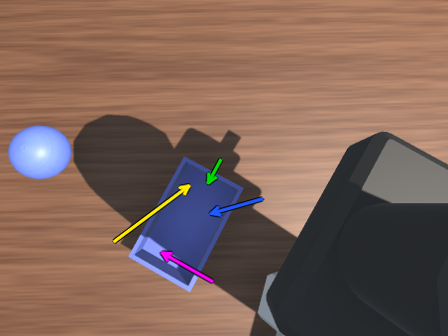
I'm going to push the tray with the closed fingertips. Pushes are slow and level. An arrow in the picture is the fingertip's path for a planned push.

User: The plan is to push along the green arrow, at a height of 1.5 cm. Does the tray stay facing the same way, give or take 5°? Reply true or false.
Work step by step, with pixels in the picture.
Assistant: The push goes from (220, 160) to (208, 182).
In the picture, it goes mostly down.
The center of mass is at (189, 219).
The push's line passes through the center of mass.
Pushing down, through the center of mass, slides it with almost no turn.
Answer: true
